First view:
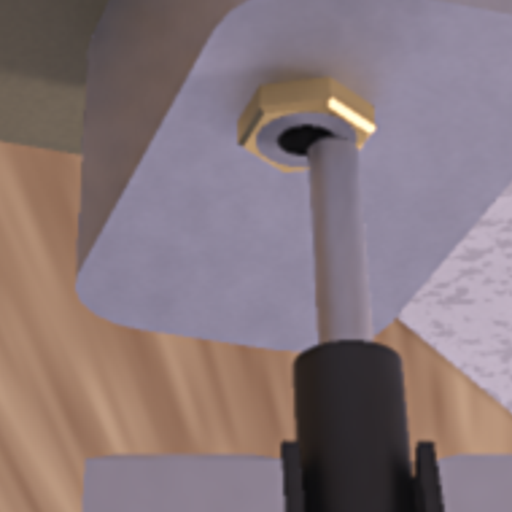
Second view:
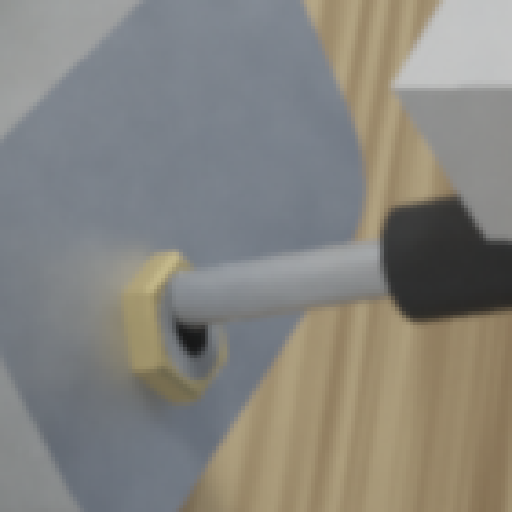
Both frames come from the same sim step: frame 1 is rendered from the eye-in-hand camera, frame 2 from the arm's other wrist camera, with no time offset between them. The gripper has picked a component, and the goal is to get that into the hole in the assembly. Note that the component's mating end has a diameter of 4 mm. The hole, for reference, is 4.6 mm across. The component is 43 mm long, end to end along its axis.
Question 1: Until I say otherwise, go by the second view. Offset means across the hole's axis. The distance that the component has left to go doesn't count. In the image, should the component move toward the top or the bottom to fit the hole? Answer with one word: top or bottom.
bottom
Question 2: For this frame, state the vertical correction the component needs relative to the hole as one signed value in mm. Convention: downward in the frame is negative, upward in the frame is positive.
-2 mm
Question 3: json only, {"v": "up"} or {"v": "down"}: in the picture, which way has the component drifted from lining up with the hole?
{"v": "up"}
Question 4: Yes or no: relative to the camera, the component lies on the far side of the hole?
No
